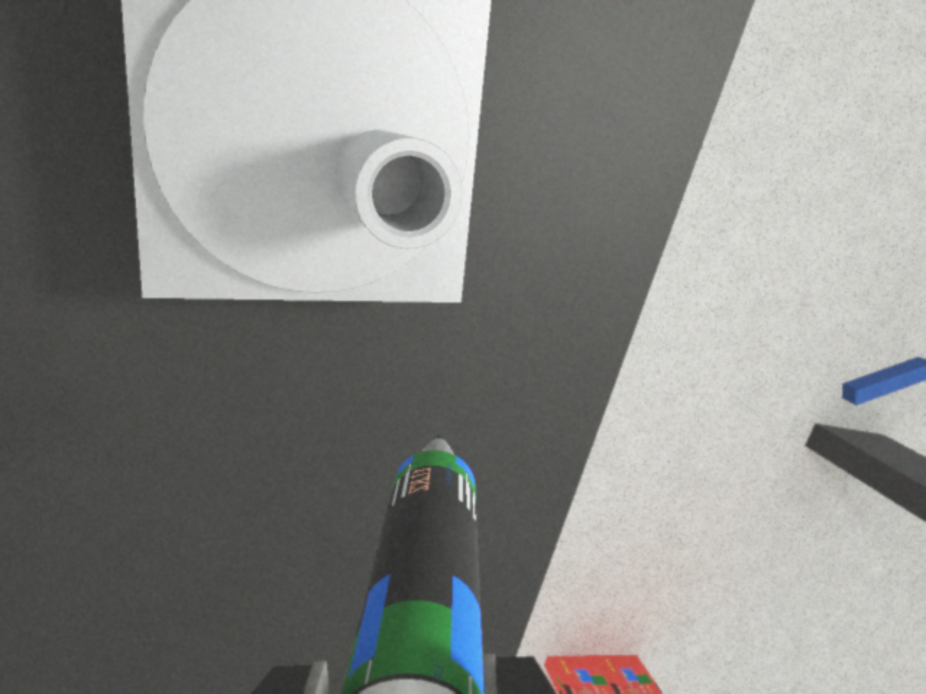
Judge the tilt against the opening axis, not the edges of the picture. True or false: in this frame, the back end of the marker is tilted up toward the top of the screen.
True

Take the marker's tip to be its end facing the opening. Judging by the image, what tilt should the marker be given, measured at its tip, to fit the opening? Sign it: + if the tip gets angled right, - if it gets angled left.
-16.2°

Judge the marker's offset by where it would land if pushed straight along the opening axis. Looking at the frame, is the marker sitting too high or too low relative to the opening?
Too low

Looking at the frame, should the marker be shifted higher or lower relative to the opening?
Higher
